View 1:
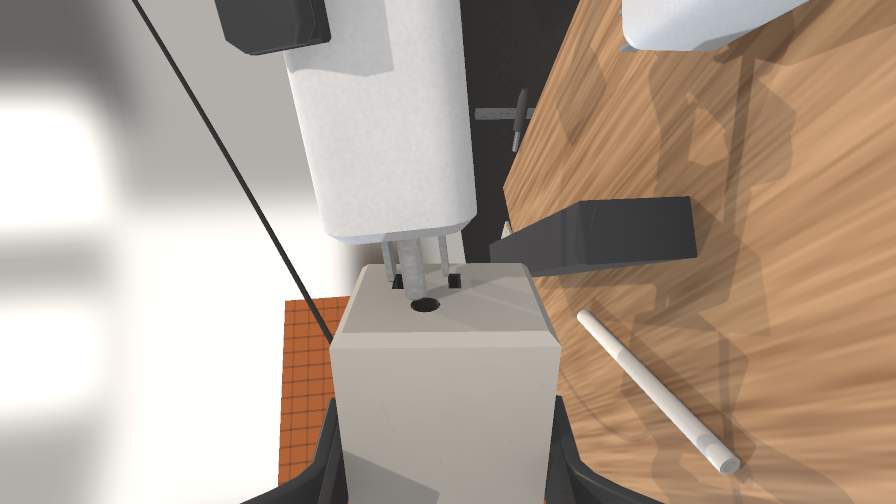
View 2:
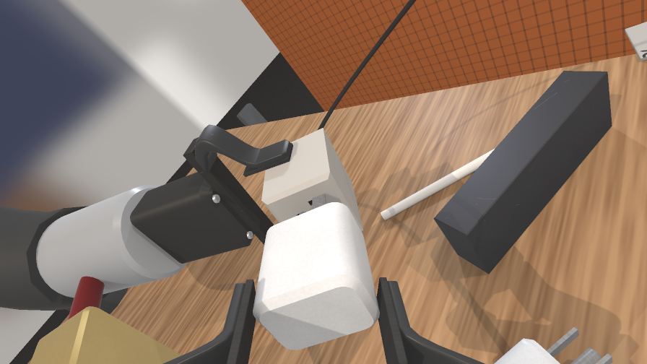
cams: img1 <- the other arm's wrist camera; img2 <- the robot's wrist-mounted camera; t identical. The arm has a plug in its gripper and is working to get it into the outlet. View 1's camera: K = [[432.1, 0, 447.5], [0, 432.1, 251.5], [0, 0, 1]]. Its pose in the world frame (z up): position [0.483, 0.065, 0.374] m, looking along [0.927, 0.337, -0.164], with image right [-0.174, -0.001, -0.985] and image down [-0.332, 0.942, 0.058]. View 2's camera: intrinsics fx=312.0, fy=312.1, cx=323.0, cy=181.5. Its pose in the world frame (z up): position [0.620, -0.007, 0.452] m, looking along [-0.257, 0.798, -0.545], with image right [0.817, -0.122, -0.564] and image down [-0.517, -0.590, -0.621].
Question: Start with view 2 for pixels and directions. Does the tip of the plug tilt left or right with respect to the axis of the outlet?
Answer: Right

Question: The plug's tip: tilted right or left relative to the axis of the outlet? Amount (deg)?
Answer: Right, 2°

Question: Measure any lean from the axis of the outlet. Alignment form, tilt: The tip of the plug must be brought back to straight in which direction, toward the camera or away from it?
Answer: The tip must be brought back 5° toward the camera.

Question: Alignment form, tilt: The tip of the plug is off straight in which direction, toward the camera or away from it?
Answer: The tip is off straight by 5° away from the camera.

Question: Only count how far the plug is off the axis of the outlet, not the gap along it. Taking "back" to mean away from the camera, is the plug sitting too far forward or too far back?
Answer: too far forward

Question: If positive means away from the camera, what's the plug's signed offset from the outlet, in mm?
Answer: -2.6 mm

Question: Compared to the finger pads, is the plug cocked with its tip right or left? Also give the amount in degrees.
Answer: Left, 1°
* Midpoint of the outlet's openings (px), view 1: [426, 291]
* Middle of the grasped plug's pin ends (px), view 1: [418, 283]
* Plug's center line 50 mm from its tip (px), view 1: [381, 37]
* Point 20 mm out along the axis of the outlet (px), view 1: [424, 204]
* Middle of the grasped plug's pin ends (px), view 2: [315, 210]
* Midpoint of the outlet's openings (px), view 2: [312, 213]
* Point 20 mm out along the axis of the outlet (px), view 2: [315, 245]
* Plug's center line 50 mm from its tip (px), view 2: [316, 299]
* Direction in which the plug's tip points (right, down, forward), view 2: [-0.04, -0.53, 0.85]
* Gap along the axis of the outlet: 0.9 mm
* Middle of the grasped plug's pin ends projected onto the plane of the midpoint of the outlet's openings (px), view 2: [315, 209]
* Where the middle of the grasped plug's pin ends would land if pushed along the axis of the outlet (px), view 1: [418, 287]

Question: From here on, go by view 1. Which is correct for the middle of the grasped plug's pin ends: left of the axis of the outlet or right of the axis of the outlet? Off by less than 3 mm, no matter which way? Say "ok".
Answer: ok

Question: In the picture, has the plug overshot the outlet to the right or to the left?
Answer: It has overshot to the left.
